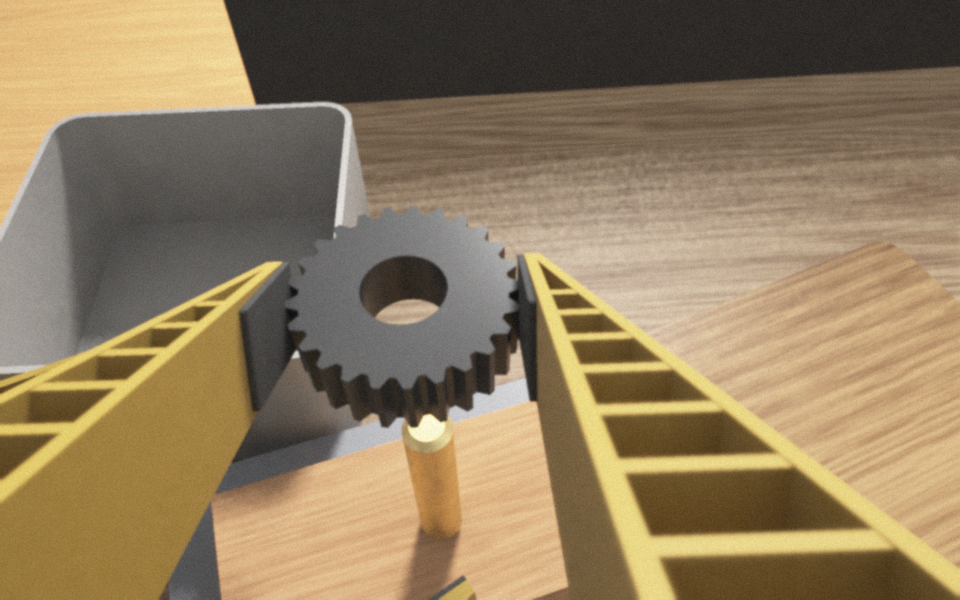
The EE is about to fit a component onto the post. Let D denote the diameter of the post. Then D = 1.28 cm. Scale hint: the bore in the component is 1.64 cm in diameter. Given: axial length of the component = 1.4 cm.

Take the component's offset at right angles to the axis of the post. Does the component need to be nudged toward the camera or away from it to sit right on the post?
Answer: Away from it
